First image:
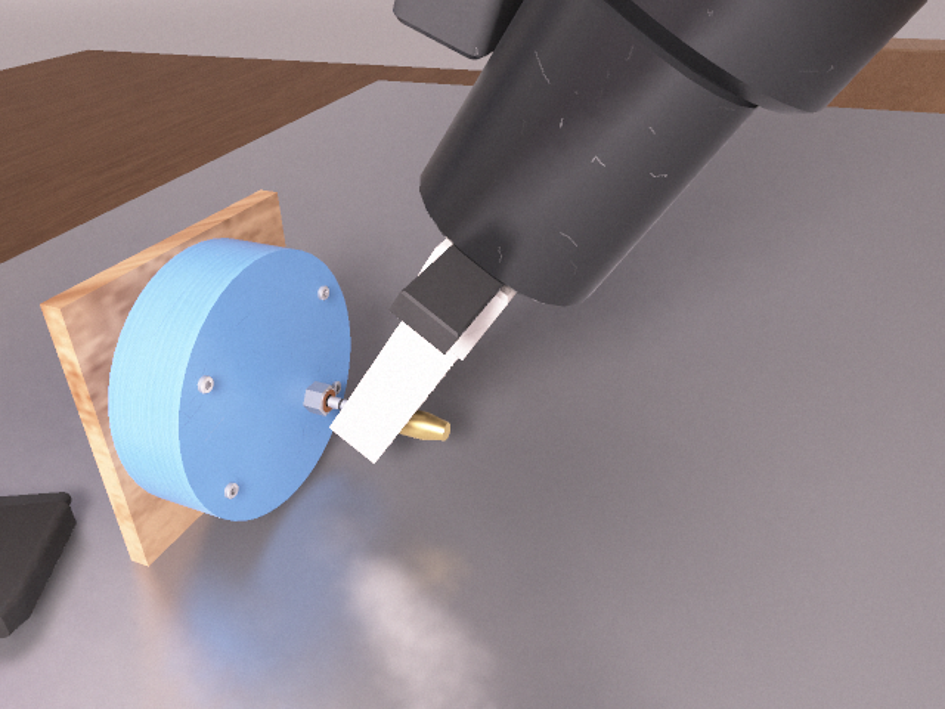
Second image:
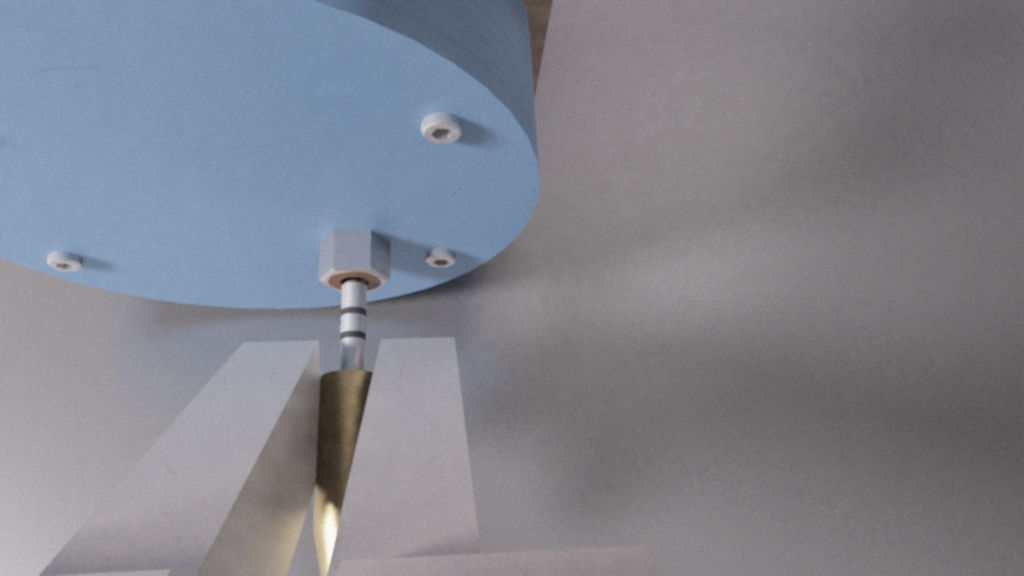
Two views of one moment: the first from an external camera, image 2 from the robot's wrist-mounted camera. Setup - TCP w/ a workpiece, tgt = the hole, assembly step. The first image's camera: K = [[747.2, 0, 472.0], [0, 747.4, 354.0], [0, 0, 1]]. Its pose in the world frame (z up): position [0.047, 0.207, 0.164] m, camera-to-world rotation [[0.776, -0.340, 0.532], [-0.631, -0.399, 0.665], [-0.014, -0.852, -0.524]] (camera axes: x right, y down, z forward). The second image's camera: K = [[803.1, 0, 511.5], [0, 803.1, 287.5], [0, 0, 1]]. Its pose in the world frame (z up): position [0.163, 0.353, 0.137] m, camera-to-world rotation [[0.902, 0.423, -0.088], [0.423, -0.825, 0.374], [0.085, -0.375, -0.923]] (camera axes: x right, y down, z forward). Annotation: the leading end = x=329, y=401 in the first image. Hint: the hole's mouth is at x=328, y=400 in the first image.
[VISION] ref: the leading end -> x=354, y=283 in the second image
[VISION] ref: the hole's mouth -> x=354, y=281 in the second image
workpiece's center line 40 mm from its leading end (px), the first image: x=444, y=431
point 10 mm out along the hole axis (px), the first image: x=356, y=407
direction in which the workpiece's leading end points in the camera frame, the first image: [-0.92, -0.20, 0.34]
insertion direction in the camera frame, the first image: [-0.92, -0.19, 0.34]
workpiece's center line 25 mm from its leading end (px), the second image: x=349, y=458
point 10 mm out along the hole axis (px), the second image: x=352, y=348
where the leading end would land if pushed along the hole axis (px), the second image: x=354, y=282
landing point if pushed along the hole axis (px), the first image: x=328, y=401
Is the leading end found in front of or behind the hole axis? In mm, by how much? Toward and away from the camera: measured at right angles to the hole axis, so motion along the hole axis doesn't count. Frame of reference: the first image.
0 mm
